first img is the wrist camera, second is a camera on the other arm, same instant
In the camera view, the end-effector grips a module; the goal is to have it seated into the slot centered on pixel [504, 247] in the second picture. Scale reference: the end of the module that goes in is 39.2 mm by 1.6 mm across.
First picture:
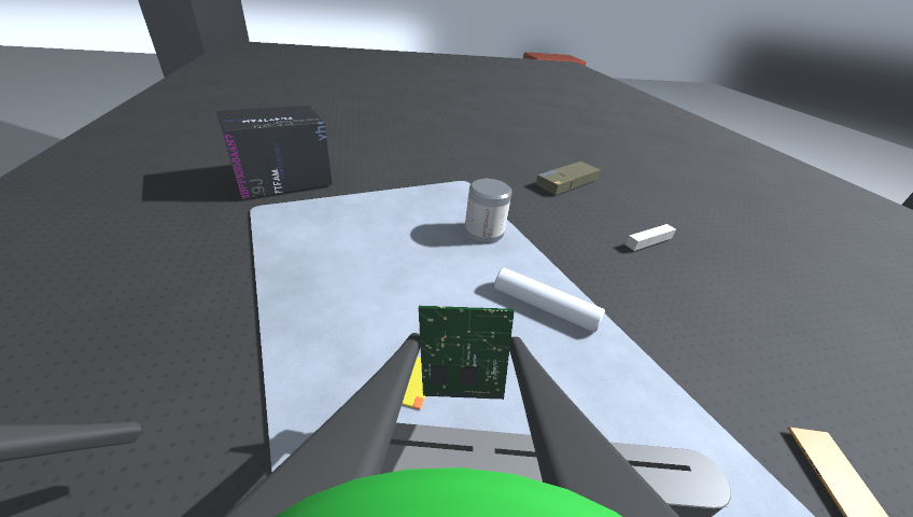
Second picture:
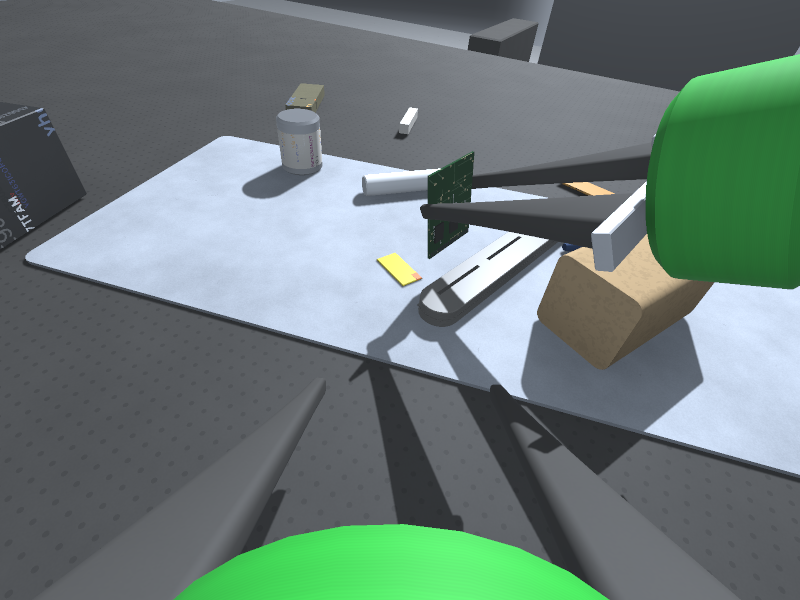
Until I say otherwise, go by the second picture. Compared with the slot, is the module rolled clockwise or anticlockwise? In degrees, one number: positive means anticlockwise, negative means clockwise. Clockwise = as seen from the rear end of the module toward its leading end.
0
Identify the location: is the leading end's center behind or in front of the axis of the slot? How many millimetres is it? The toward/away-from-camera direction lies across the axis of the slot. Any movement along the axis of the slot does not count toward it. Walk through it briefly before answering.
The second picture: leading end at (448, 244), slot at (504, 247)
The first picture: leading end at (463, 396), slot at (538, 454)
Let g be the gap along the axis, d the offset away from the second picture's camera, and s the offset to the right in the second picture
s ≈ -35.8 mm
In the second picture it looks -7.0 mm out along the axis: 0.84 g + 0.55 d + 0.04 s = -7.0
In the first picture it looks -41.6 mm across the axis (right is positive): 0.54 d + 0.84 s = -41.6
Solving: g = 7.3 mm, d = -21.3 mm
Final answer: In front, 21.3 mm
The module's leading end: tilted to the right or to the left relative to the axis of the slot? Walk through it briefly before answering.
Leading end at (448, 244)
50 mm back along its center line: (451, 171)
If it were straight, that would be at (462, 171)
The difference has a component of 10.0 px to the left
At about 1.78 px/mm, that's 10.0 / 1.78 = 5.6 mm
Its rear end leans asin(5.6 / 50) = 6° that way, so its leading end points to the right
Final answer: Right
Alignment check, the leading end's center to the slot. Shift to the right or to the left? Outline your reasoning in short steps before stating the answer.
Leading end at (448, 244), slot at (504, 247)
Gap along the axis ≈ 7.2 mm
Pushed straight in, it lands at (447, 253)
Its miss has a component of 54.4 px to the left
Scale that way ≈ 1.52 px/mm
Offset = 54.4 / 1.52 = 35.8 mm
Final answer: Right
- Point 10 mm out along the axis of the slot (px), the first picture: (543, 443)
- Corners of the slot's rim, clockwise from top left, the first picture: (494, 448), (581, 456), (582, 461), (494, 453)
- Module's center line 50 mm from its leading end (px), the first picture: (465, 317)
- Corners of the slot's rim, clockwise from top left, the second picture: (486, 258), (518, 235), (521, 237), (489, 260)
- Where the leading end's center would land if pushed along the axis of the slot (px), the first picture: (461, 405)
